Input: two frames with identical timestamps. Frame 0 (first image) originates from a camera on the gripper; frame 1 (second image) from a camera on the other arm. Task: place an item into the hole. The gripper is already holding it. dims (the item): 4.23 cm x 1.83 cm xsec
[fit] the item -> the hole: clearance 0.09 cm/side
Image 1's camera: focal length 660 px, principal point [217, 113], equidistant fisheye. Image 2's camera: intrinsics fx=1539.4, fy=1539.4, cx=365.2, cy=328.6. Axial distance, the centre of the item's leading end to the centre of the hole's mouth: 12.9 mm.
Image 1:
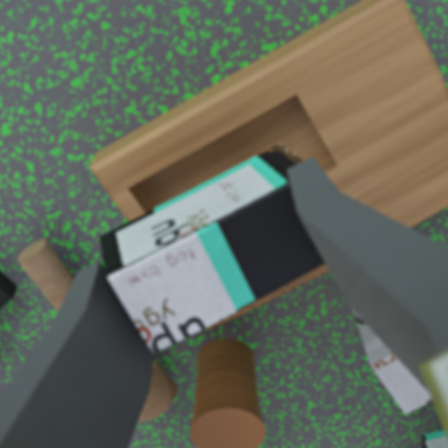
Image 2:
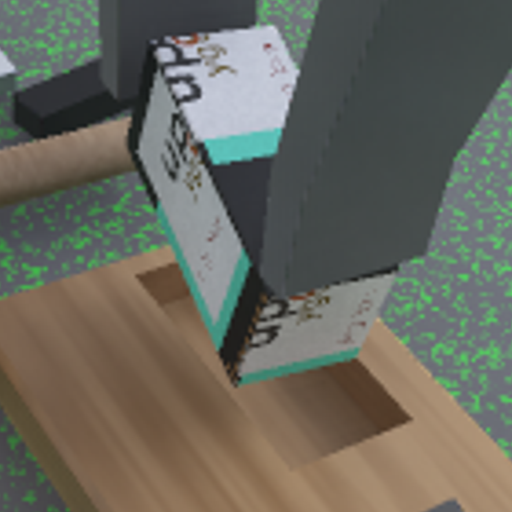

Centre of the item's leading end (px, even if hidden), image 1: [208, 226]
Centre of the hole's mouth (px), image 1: [232, 177]
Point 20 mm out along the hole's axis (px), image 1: [235, 219]
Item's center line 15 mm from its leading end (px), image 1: [224, 252]
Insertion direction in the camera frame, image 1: [0.00, -0.32, 0.95]
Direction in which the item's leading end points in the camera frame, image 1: [-0.22, -0.17, 0.96]
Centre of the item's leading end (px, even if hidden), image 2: [237, 250]
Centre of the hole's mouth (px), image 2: [269, 345]
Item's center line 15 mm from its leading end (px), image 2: [260, 183]
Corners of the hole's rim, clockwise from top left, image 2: [134, 275], [250, 237], [413, 420], [291, 471]
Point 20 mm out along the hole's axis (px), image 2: [280, 238]
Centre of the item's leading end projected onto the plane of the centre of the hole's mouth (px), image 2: [231, 317]
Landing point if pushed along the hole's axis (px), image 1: [208, 199]

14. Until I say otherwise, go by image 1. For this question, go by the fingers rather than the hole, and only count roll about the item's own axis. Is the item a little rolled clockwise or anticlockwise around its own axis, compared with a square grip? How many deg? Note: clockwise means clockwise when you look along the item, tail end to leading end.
5° clockwise

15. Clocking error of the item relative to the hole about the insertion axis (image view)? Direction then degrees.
CW 7 deg

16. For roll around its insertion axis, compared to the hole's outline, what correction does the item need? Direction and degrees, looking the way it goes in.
Counterclockwise 7°

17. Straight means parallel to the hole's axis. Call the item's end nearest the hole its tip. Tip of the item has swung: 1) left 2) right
1

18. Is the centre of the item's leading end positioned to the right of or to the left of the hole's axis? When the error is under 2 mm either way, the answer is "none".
Left

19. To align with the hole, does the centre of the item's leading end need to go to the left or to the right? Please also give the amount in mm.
5.6 mm right

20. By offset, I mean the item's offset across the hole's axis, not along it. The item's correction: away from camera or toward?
Toward the camera.

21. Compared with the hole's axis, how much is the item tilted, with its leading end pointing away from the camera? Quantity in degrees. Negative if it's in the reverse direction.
8

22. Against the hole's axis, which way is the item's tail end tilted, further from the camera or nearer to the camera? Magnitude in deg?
8° nearer
